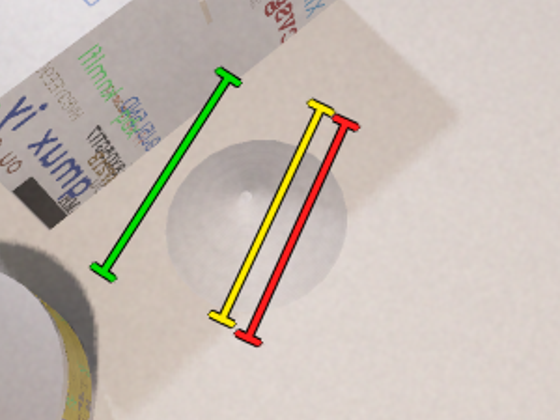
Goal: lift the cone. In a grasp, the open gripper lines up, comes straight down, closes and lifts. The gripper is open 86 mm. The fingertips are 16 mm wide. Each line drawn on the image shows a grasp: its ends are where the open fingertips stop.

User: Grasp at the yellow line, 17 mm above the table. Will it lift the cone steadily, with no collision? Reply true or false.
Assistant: false
